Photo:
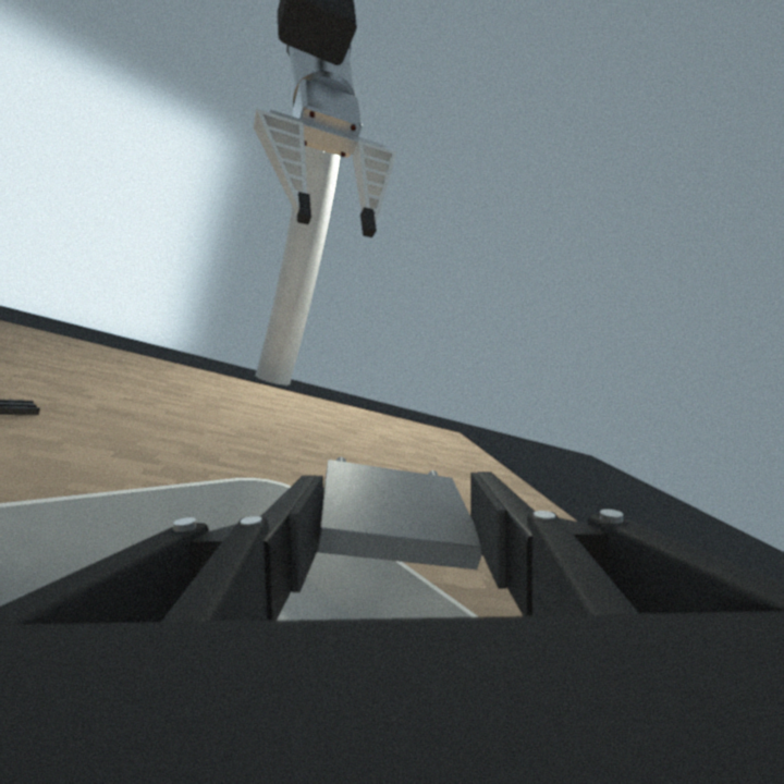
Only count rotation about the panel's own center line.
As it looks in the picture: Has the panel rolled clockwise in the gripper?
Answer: Yes
